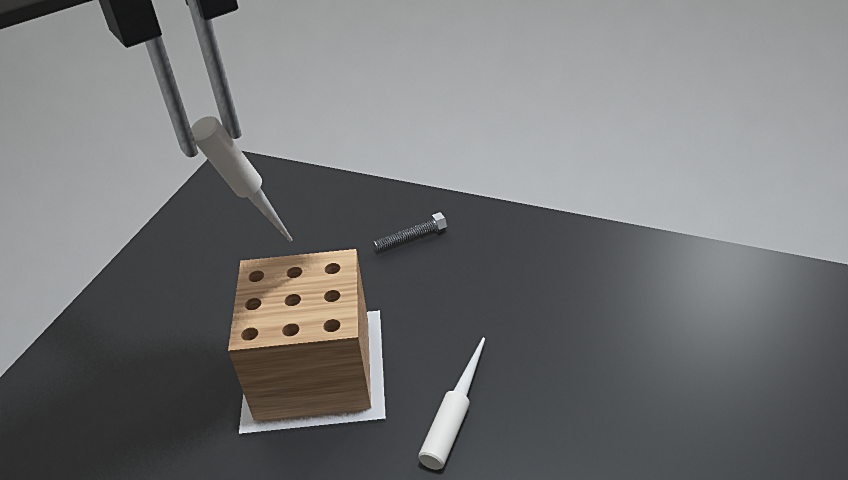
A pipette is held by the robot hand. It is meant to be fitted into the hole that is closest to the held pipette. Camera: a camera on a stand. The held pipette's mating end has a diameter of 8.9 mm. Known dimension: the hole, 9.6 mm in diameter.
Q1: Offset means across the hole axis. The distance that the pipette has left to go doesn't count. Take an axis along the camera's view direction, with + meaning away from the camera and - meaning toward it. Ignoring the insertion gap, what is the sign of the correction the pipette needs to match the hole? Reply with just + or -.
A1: +
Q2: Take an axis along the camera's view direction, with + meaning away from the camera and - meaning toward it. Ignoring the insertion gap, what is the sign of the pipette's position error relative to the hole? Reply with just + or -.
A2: -
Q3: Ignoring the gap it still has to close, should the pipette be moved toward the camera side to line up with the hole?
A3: No
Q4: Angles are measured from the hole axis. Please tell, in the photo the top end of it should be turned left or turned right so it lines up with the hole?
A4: right
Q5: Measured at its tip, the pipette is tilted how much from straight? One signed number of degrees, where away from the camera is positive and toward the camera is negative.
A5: +6°
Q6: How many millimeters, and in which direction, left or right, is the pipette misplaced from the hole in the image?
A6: 2 mm, right
